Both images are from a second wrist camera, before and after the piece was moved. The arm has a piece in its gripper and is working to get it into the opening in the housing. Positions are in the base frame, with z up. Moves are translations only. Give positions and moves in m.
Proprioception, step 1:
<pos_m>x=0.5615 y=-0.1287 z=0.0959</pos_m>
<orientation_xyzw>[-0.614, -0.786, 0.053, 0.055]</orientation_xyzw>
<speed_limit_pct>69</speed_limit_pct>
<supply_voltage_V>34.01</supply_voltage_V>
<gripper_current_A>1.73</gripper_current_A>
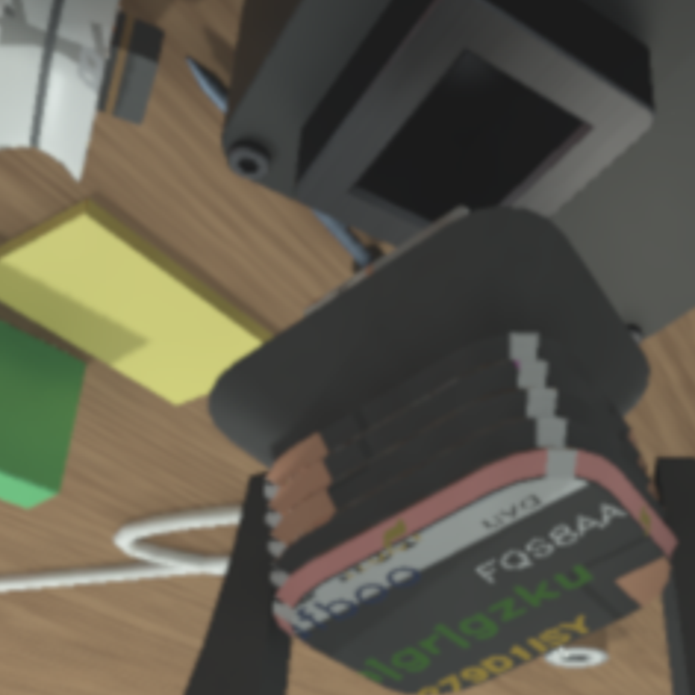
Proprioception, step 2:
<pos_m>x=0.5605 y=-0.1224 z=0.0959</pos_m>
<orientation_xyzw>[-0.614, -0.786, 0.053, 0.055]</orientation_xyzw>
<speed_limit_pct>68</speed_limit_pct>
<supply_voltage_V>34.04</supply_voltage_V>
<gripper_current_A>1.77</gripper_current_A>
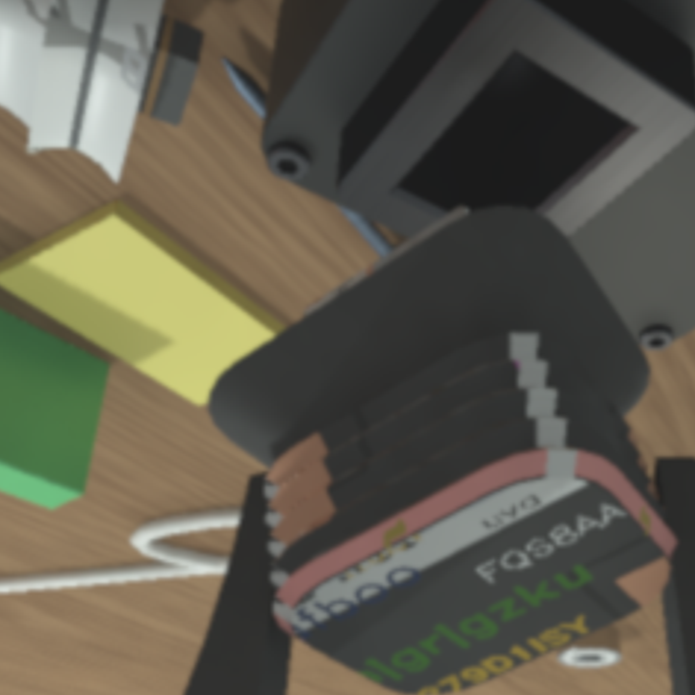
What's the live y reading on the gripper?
-0.1224
